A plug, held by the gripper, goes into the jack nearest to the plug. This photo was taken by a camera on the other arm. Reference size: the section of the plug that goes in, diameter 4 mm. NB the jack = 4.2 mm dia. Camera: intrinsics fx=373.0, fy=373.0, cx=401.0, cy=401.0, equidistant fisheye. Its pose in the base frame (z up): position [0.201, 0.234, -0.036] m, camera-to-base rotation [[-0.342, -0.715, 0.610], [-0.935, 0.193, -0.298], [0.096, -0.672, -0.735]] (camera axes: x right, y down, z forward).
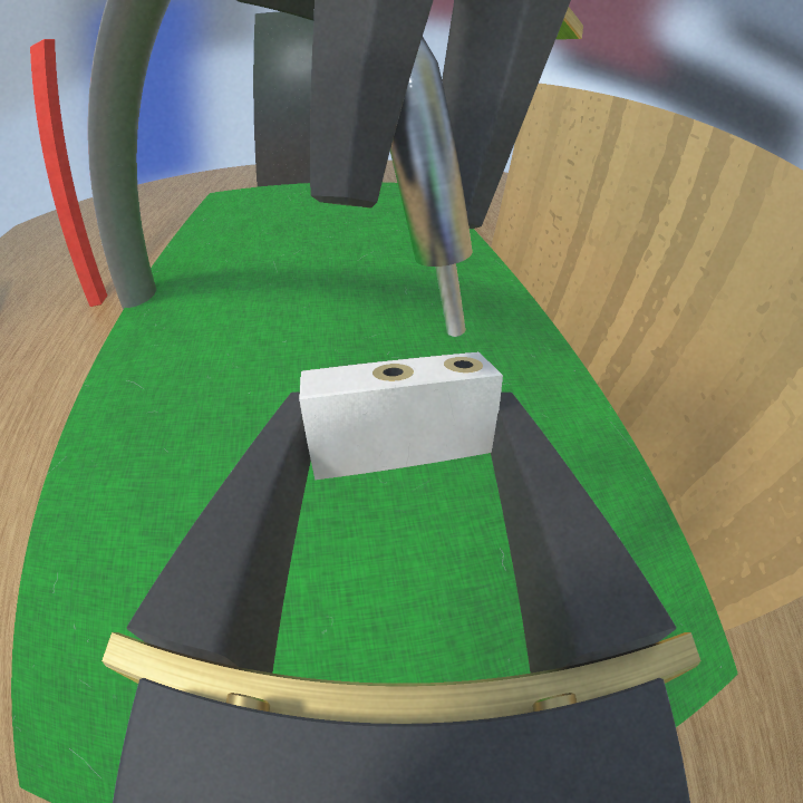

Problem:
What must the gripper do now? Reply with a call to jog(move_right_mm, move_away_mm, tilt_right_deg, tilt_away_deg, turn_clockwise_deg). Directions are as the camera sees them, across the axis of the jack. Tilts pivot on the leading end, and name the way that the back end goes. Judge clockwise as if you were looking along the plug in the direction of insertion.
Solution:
jog(1.8, -1.9, 9, 16, 0)

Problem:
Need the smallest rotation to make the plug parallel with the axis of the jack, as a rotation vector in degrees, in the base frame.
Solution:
[15, 10, -5]

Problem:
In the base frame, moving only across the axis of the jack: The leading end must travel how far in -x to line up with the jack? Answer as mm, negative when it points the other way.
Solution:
2.3

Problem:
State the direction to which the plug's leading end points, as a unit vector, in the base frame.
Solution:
[-0.16, -0.27, -0.95]

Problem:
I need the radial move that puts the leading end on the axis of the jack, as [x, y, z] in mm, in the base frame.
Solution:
[-2.3, -0.6, 0.8]

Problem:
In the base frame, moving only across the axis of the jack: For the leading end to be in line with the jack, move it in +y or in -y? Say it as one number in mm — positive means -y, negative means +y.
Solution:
0.6

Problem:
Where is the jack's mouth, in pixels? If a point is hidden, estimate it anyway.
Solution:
(463, 364)

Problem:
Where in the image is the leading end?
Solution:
(456, 332)

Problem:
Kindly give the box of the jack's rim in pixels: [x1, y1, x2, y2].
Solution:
[453, 360, 473, 368]

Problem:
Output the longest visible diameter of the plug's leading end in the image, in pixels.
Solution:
13

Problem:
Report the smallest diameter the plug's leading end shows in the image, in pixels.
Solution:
7

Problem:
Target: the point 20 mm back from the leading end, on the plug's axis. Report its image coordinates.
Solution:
(441, 244)

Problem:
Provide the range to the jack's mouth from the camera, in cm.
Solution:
8.0 cm

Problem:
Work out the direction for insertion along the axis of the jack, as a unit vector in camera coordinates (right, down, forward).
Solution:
[0.02, 0.87, 0.49]

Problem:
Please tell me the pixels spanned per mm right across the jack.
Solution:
4.7

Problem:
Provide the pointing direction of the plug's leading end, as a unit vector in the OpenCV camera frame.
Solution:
[0.21, 0.70, 0.68]

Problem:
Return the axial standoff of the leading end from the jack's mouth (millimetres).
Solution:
6.4
